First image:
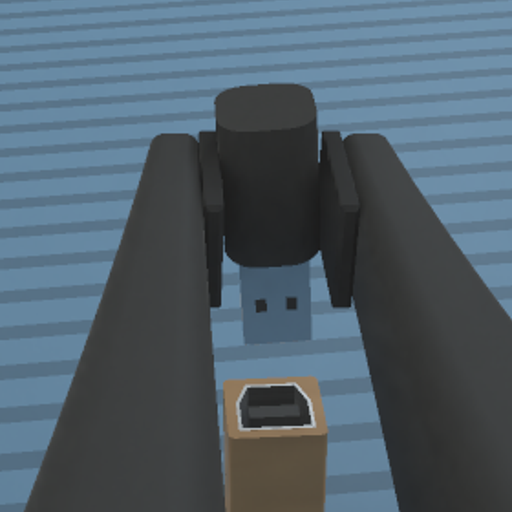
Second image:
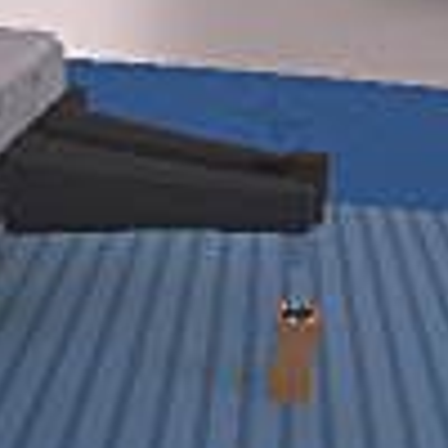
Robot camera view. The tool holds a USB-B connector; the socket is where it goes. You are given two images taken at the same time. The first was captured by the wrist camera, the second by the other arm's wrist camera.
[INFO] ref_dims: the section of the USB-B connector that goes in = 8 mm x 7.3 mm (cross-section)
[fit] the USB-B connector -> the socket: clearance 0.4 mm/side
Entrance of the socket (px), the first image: x=274, y=406
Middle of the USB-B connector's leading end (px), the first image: x=275, y=326
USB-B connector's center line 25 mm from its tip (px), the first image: x=266, y=142
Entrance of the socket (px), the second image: x=297, y=312
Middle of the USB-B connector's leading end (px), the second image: x=296, y=264
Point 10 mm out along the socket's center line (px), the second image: x=301, y=278
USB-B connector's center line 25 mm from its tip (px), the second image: x=306, y=172
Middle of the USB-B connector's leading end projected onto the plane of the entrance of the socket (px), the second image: x=291, y=312
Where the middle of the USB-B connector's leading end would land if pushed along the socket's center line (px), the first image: x=274, y=414

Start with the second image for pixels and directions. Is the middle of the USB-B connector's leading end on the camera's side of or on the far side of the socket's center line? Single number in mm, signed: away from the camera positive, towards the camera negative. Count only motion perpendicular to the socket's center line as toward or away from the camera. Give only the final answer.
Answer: 0.1

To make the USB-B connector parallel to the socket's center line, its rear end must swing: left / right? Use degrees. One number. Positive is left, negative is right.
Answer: 0

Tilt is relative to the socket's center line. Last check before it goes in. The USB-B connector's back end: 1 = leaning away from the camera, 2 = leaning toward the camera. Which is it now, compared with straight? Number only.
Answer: 1

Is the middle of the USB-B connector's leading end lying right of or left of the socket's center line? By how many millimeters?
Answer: Left, 1.6 mm

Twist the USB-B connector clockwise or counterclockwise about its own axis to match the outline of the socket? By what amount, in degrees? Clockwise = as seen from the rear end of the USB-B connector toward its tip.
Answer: Counterclockwise, 1°

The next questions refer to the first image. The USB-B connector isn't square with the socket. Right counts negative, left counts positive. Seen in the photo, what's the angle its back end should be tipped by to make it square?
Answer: -3°

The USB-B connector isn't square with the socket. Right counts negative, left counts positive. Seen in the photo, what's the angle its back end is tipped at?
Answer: 3°
